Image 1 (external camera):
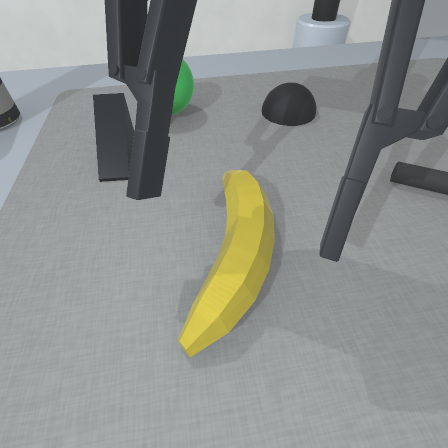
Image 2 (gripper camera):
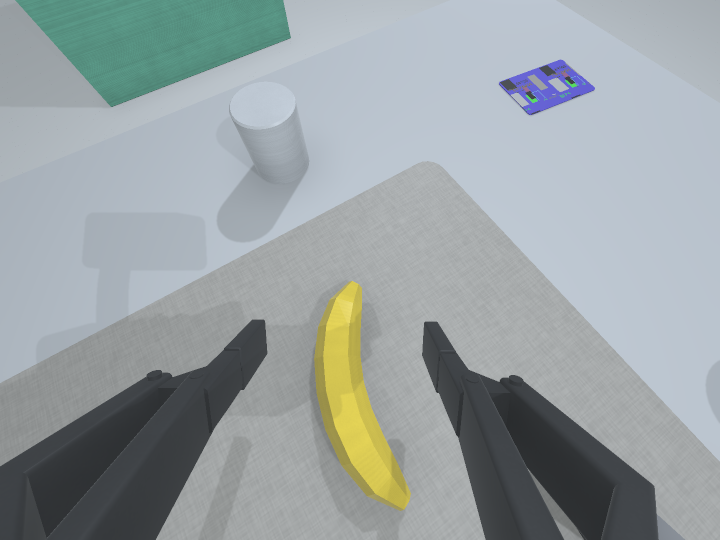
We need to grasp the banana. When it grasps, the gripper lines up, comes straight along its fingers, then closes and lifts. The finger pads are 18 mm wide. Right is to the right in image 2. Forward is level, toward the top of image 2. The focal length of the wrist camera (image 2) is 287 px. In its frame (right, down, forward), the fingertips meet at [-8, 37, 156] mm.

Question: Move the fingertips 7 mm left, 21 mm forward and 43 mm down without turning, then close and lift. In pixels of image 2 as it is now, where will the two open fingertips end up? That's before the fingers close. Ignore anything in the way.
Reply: [279, 317] and [398, 319]

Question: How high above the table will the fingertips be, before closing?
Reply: 8 mm

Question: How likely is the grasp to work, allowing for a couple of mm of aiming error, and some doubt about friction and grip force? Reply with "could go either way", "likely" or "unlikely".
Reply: likely
